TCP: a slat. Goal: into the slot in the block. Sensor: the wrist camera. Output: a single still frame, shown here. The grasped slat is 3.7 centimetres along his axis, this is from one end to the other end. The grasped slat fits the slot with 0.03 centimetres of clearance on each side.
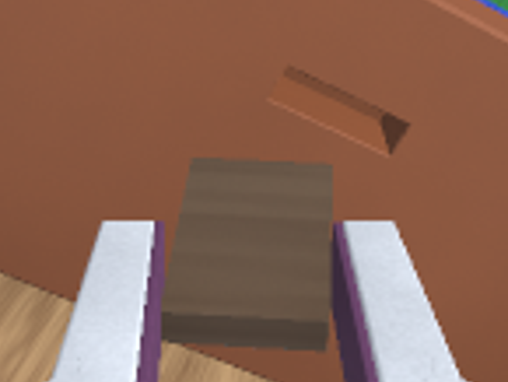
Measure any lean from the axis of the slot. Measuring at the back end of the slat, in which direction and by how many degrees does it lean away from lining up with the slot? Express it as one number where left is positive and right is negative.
+6°
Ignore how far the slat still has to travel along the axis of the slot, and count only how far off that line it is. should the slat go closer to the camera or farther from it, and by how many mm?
closer to the camera, 5.3 mm
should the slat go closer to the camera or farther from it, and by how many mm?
closer to the camera, 5.3 mm
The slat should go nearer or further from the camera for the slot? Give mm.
Nearer, 5.3 mm.
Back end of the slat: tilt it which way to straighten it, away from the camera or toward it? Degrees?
Toward the camera, 7°
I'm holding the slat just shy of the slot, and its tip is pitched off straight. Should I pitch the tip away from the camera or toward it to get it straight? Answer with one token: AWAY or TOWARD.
AWAY
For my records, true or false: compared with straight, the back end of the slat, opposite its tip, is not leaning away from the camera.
False
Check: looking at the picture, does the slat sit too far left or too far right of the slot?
Too far left
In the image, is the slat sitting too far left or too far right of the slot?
Left
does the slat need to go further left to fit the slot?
no
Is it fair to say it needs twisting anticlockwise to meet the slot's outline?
No
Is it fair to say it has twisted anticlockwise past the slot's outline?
Yes
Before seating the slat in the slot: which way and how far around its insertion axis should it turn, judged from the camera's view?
clockwise 25°
